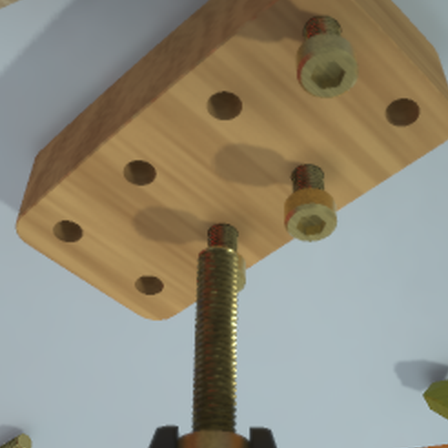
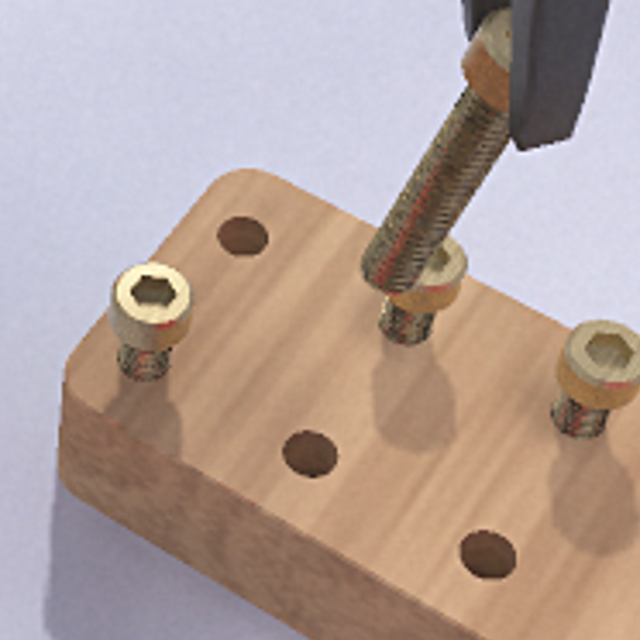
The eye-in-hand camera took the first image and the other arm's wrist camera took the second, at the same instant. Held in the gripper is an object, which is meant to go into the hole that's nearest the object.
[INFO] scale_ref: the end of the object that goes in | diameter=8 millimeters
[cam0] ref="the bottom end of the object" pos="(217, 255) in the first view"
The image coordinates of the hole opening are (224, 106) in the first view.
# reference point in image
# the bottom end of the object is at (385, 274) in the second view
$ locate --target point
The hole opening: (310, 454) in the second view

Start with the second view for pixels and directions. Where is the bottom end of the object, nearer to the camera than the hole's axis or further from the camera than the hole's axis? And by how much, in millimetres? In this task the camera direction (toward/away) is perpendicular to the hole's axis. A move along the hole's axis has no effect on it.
further, 2 mm

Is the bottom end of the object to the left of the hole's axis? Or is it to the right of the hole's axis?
right

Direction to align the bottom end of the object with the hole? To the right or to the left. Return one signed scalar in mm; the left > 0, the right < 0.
3

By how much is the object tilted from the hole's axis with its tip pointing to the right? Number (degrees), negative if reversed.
-11.6

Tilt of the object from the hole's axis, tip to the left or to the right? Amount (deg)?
left, 11.6°

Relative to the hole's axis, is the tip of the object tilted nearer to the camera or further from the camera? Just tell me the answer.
nearer

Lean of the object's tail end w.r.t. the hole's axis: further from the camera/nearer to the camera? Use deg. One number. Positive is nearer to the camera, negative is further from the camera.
-6.6
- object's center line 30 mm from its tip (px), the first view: (214, 401)
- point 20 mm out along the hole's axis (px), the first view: (221, 160)
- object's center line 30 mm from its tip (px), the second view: (483, 120)
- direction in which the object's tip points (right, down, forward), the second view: [-0.21, 0.58, 0.79]
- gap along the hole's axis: 44 mm
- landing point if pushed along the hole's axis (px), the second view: (334, 451)
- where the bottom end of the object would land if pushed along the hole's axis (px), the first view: (223, 118)
